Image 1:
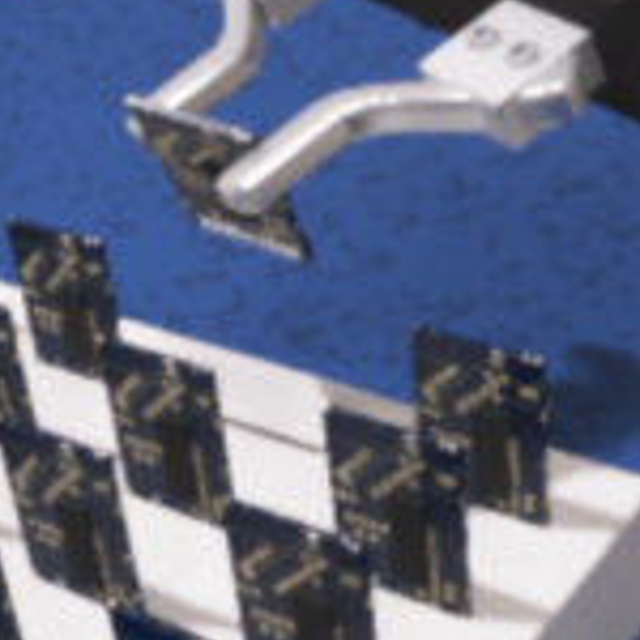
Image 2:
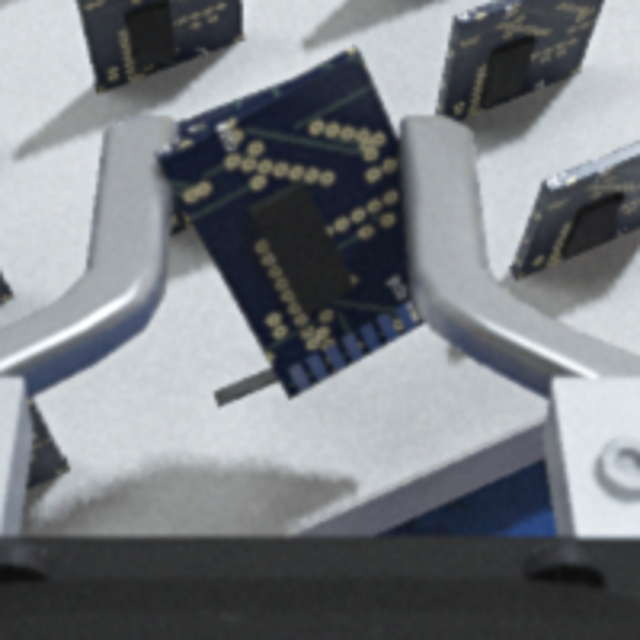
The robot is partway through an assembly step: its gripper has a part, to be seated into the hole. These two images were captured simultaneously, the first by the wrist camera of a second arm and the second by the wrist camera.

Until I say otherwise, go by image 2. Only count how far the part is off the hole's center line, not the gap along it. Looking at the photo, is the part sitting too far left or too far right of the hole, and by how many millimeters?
Too far right, 8 mm

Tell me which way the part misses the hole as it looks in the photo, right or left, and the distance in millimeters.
Right, 8 millimeters

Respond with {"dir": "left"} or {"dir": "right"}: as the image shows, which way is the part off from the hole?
{"dir": "right"}

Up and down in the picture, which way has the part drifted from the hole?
Down

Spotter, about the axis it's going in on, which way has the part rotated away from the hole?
Counterclockwise

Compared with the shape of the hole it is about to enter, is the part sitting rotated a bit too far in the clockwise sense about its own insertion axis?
No

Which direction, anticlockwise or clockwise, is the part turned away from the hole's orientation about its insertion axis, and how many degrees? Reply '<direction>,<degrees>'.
anticlockwise,2

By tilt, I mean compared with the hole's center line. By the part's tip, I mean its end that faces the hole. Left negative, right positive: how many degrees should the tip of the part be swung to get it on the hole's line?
-20°

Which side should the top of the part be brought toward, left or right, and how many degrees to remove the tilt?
Right, 20°

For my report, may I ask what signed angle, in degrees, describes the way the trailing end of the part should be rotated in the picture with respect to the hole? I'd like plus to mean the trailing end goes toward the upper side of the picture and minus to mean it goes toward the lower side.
-23°

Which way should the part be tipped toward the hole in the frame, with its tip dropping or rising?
rising

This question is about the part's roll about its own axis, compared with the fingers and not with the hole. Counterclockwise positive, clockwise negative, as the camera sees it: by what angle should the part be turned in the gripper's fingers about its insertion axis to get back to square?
-20°
